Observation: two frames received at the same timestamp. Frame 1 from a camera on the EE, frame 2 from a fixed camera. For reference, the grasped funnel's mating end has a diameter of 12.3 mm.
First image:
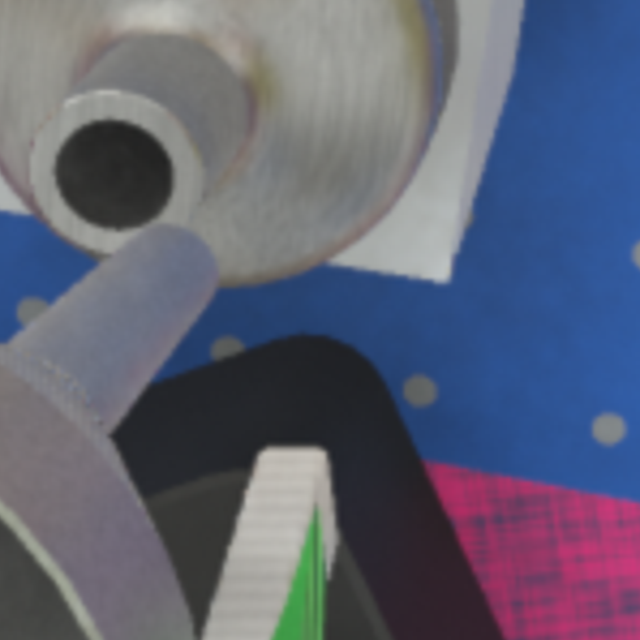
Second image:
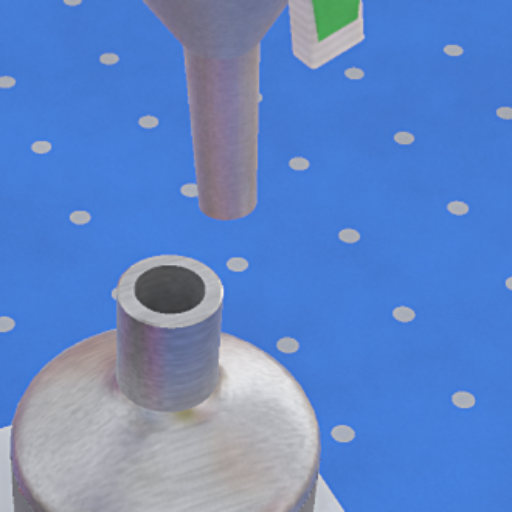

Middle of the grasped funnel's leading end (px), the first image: (170, 269)
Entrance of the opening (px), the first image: (114, 175)
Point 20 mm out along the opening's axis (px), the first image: (59, 243)
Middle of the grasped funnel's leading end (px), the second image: (227, 203)
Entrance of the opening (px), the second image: (169, 289)
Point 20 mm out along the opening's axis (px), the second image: (172, 206)
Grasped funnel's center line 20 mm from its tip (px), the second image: (223, 101)
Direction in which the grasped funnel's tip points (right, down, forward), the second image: [0.09, 0.73, 0.67]
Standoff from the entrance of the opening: 30.2 mm
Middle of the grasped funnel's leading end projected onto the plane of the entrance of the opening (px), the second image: (219, 330)
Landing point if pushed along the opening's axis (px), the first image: (239, 164)
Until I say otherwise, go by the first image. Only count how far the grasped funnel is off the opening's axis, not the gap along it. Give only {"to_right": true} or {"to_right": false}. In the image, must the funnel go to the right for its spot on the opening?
{"to_right": false}
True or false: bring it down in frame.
True
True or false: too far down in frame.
False
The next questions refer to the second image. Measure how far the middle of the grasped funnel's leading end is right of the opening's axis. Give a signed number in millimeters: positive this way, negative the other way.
9.6
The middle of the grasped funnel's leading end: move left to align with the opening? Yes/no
Yes
